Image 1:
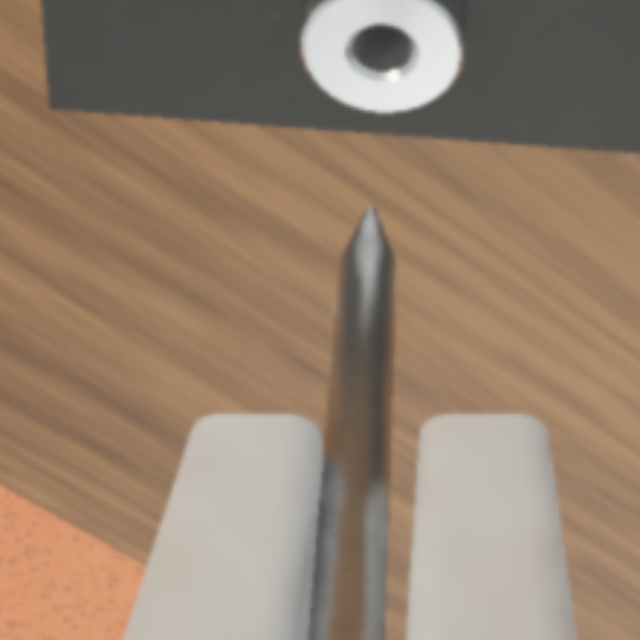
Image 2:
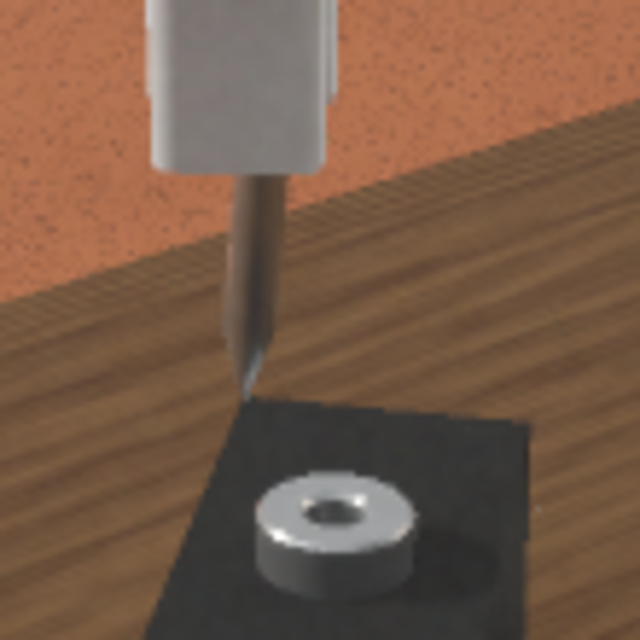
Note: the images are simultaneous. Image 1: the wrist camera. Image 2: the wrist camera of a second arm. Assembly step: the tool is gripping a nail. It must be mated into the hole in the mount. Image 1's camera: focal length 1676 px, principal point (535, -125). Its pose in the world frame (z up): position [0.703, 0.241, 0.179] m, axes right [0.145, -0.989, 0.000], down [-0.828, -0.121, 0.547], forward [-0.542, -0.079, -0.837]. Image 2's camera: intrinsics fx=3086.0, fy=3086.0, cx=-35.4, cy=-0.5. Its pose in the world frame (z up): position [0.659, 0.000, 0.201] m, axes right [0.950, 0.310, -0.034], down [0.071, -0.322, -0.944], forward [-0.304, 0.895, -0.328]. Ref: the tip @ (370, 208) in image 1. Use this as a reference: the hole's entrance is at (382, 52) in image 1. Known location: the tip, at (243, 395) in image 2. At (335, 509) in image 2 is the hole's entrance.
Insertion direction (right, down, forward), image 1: [0.00, -0.55, 0.84]
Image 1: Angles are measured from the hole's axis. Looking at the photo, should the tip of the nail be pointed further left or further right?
It should be pointed further right.
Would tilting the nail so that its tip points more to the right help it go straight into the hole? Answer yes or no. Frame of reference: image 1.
yes
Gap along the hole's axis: 10.5 mm
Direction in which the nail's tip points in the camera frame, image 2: [-0.03, 0.92, 0.39]
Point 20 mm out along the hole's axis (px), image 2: (336, 304)
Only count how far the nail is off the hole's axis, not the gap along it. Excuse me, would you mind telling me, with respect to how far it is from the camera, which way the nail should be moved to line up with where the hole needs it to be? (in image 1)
Nearer the camera
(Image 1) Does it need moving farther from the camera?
No.
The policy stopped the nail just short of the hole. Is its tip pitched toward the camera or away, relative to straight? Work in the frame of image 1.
Its tip is pitched away from the camera.
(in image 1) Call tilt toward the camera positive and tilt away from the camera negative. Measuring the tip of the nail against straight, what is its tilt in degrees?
-5°
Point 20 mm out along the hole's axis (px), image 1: (362, 219)
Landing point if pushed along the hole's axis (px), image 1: (380, 124)
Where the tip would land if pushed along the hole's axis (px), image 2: (244, 501)
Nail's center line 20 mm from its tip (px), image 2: (259, 193)
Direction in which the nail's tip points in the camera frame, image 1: [-0.05, -0.48, 0.88]
